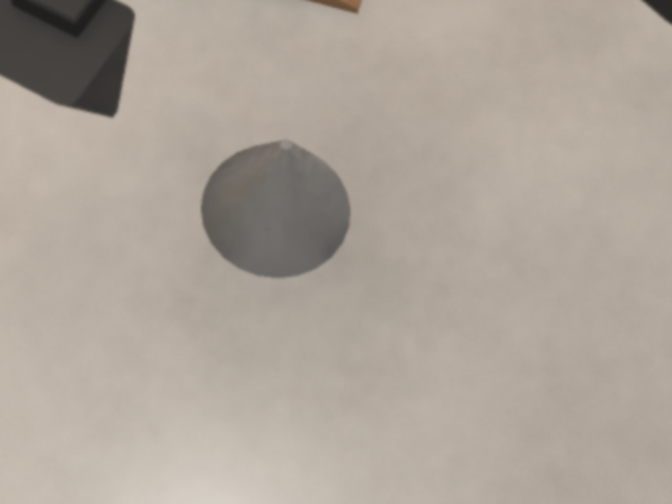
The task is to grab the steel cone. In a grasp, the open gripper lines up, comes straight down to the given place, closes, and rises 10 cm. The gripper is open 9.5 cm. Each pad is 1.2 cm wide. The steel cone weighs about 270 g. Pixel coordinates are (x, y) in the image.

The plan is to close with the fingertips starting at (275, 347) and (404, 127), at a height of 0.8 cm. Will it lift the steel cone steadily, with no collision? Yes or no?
No
